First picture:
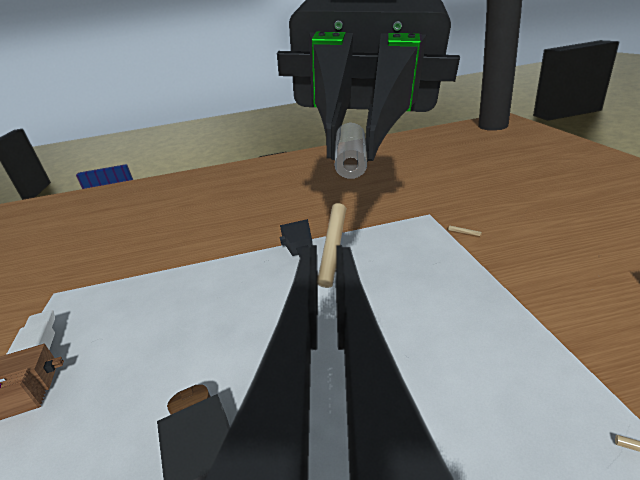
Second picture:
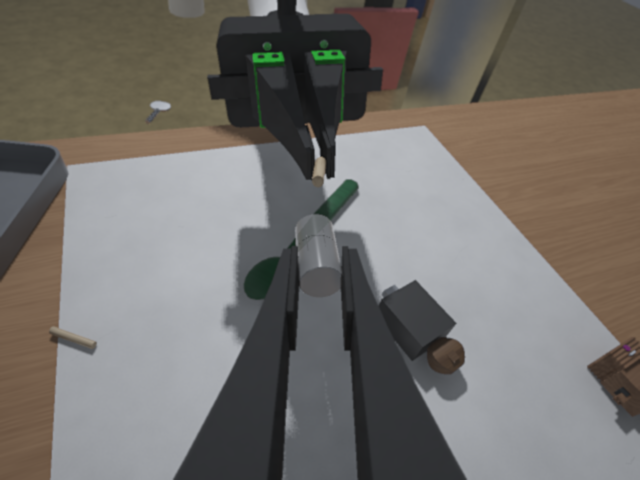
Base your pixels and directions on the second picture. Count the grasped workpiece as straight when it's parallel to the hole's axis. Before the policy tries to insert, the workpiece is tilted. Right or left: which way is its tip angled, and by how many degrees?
Left, 6 degrees
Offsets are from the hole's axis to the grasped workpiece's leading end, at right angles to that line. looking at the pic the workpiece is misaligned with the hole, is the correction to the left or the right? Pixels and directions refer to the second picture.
to the left
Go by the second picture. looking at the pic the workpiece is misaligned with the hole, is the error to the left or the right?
to the right
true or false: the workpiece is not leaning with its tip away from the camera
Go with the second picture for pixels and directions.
true
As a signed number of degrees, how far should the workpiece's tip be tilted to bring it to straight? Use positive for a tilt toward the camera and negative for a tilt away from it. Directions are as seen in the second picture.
-15°
